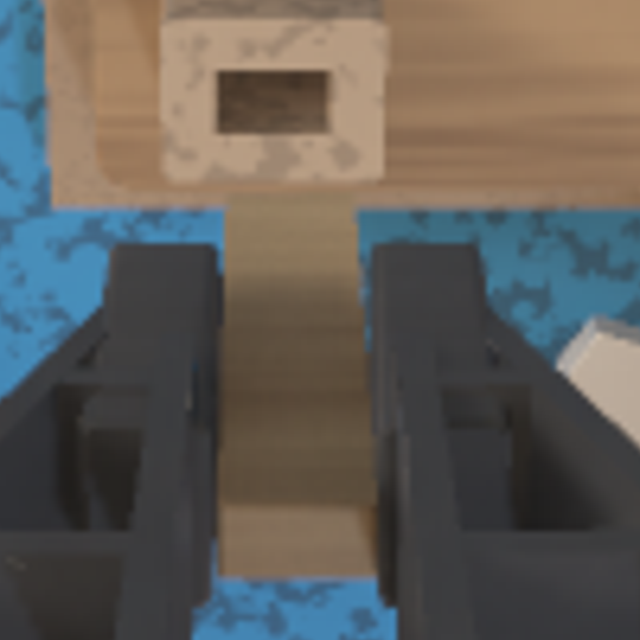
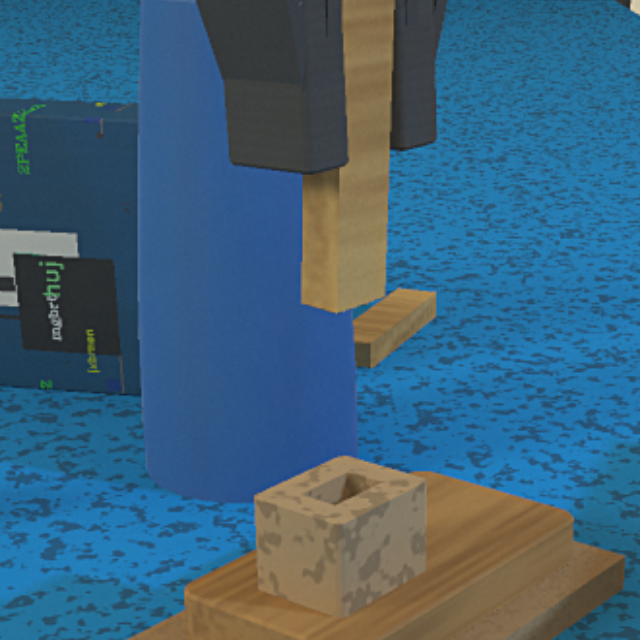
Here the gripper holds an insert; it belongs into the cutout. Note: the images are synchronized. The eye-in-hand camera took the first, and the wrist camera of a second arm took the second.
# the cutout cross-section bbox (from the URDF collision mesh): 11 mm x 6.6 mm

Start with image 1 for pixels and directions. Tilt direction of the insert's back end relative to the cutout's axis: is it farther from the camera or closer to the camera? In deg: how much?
farther, 2 degrees
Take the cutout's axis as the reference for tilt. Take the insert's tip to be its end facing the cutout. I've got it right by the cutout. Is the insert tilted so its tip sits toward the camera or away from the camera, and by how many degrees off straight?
Tip toward the camera, 2°
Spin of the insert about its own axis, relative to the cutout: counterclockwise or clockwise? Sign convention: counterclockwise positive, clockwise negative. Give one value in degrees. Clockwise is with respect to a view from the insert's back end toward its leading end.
0
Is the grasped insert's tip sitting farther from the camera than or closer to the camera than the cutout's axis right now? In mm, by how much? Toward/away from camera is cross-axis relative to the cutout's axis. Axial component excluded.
0 mm
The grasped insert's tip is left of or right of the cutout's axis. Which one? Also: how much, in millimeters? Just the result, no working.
right, 1 mm
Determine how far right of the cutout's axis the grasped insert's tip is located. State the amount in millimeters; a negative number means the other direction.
1
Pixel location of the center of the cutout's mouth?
(273, 101)
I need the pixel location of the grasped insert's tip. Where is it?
(290, 226)
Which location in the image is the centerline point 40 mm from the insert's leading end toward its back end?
(296, 490)
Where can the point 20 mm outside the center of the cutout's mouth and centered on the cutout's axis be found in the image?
(272, 189)
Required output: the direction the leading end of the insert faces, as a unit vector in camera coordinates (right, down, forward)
[-0.01, -0.40, 0.92]
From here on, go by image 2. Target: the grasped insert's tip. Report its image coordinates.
(343, 301)
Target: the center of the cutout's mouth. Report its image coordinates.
(341, 488)
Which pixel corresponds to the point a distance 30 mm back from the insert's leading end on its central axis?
(348, 81)
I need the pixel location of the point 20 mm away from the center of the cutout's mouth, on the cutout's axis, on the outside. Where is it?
(339, 358)
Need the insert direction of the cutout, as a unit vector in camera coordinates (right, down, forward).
[-0.02, 0.90, 0.43]
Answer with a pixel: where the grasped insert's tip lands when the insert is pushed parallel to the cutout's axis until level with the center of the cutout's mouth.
(347, 484)
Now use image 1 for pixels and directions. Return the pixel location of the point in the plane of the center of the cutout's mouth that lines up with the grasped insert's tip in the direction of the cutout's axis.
(289, 99)
